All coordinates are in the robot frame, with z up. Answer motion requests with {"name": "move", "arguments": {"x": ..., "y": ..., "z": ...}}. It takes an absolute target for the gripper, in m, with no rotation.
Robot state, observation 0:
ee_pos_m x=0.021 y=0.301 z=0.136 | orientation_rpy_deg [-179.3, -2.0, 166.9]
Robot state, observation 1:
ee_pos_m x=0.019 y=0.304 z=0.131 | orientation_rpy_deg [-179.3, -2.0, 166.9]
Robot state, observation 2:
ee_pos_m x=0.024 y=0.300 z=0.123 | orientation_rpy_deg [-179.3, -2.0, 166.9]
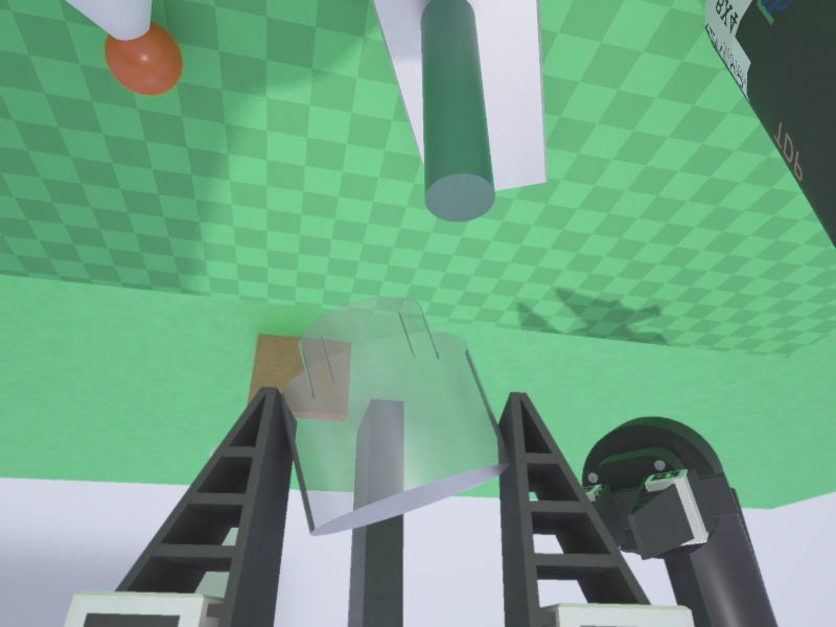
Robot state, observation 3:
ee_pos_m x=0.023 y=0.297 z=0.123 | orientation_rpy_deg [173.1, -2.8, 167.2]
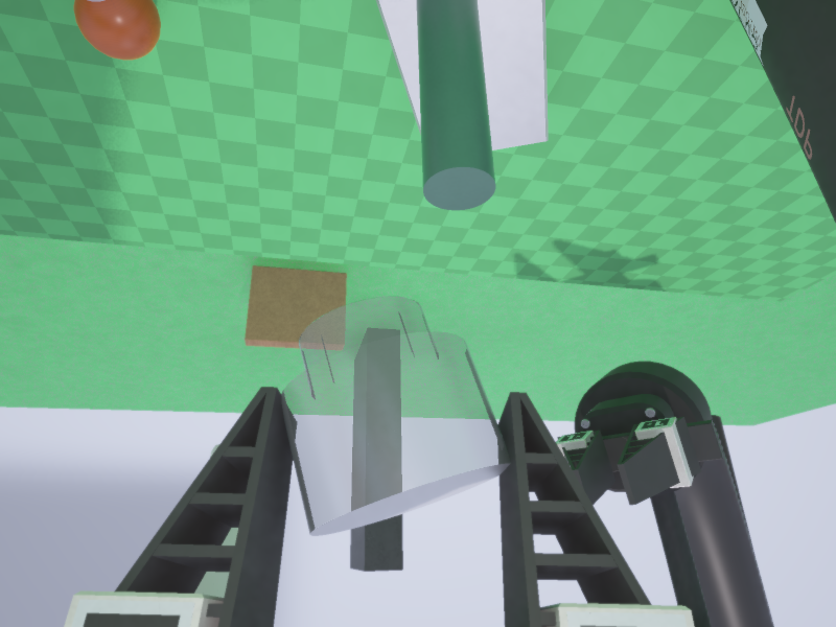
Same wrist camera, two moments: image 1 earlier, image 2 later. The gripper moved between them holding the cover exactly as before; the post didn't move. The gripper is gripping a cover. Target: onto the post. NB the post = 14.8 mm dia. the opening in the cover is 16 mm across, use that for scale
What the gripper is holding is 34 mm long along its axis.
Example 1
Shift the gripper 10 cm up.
{"name": "move", "arguments": {"x": 0.023, "y": 0.297, "z": 0.223}}
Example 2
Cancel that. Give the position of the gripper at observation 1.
x=0.019 y=0.304 z=0.131
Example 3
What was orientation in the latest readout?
[173.1, -2.8, 167.2]
